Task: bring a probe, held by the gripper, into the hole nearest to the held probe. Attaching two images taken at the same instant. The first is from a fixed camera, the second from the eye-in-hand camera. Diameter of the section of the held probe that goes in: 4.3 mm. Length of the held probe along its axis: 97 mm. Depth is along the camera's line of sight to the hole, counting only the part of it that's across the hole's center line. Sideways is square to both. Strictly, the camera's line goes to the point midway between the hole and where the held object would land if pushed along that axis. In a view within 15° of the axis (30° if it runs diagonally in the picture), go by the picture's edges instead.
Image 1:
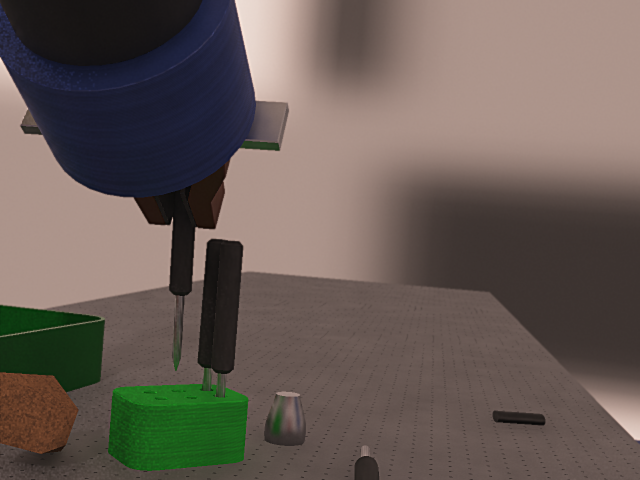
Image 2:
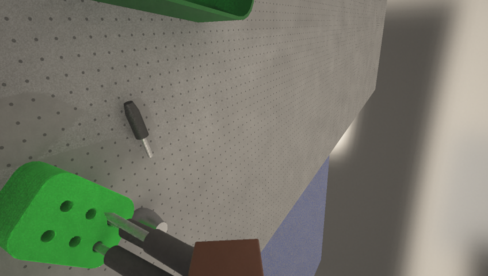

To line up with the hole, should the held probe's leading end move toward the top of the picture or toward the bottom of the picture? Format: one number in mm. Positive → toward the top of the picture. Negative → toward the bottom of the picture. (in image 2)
-3.2
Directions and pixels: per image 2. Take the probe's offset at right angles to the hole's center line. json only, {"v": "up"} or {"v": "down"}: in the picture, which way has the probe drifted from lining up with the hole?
{"v": "up"}
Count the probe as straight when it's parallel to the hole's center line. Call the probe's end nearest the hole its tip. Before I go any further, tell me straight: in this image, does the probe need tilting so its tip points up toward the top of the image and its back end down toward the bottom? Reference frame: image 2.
No
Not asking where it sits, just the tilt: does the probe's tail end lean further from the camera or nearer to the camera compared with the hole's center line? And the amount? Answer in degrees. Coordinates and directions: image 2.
Nearer, 2 deg
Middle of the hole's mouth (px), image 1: [178, 390]
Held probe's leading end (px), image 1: [175, 370]
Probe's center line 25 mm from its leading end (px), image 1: [178, 318]
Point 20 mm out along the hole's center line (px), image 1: [181, 348]
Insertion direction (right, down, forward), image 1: [-0.08, 1.00, 0.01]
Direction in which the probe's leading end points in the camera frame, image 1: [-0.07, 1.00, 0.07]
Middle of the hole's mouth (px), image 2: [91, 214]
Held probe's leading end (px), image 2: [104, 212]
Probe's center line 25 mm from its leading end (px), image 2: [134, 230]
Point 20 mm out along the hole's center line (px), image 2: [115, 226]
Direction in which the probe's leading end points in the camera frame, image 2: [-0.83, -0.17, 0.54]
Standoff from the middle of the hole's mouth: 8.8 mm
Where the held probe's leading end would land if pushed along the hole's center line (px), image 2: [94, 207]
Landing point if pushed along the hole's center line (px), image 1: [174, 389]
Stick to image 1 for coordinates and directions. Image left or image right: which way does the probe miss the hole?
Image left
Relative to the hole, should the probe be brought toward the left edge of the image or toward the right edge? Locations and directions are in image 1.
It should be brought toward the right edge.
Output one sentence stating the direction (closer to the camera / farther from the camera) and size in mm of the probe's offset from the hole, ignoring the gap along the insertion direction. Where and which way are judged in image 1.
The probe is 2.7 mm farther from the camera.
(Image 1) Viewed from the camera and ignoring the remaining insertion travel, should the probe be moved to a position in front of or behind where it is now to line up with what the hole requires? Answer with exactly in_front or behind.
in_front
